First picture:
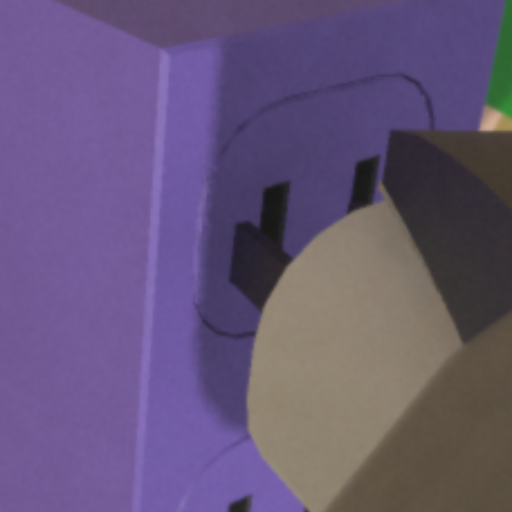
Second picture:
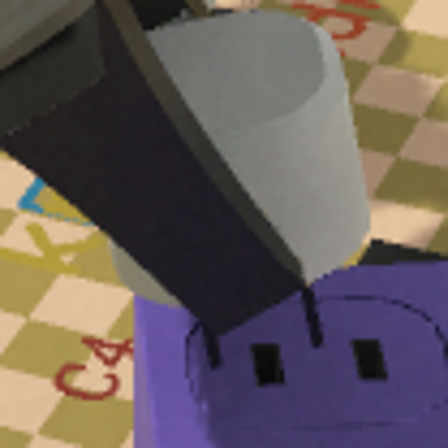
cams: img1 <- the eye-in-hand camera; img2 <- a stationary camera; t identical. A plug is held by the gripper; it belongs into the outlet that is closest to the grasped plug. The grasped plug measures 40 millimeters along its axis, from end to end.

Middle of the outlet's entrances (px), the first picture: [319, 207]
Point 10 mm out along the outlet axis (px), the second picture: [321, 296]
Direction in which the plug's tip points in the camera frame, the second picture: [0.19, 0.77, 0.60]
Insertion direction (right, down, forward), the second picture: [0.00, 0.81, 0.59]
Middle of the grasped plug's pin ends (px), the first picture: [293, 239]
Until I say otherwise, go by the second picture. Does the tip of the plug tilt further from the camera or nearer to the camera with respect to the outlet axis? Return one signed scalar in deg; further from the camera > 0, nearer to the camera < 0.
+3
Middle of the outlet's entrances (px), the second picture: [318, 362]
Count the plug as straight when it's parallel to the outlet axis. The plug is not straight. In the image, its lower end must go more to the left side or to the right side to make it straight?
left
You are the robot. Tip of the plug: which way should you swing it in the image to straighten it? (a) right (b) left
b
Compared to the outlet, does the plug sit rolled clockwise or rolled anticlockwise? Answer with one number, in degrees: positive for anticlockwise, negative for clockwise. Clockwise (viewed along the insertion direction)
0
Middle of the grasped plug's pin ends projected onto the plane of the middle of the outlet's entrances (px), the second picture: [264, 366]
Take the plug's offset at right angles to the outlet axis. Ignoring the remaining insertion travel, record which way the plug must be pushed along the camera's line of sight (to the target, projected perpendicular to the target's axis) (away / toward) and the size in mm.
Away, 1 mm
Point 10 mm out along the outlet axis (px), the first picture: [391, 246]
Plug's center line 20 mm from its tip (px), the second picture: [237, 215]
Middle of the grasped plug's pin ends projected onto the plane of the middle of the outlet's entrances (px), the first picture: [269, 225]
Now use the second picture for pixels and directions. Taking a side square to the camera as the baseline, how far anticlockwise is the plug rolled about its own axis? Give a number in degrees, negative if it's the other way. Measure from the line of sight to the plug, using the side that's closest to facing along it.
-1
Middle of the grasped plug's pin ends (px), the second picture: [265, 343]
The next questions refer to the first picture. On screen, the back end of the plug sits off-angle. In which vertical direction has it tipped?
Down
